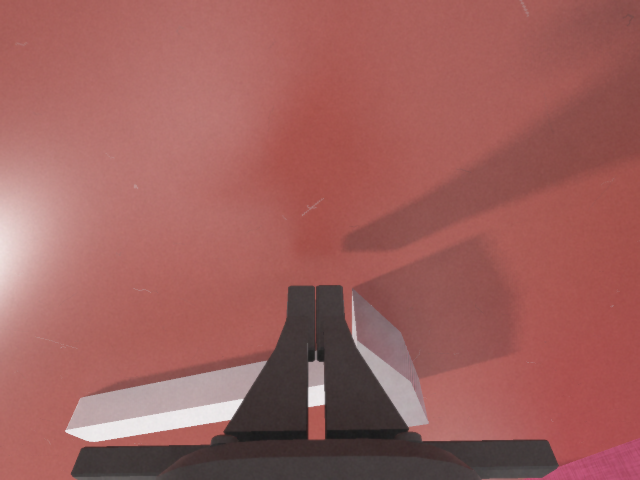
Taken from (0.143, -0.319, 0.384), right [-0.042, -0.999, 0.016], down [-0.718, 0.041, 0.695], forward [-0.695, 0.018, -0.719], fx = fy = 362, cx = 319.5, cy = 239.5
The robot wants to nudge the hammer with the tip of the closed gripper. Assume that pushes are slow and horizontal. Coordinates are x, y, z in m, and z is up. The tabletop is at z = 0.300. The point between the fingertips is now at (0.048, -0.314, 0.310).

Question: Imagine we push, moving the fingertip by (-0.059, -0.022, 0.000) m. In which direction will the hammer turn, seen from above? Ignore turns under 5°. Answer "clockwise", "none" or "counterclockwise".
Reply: clockwise
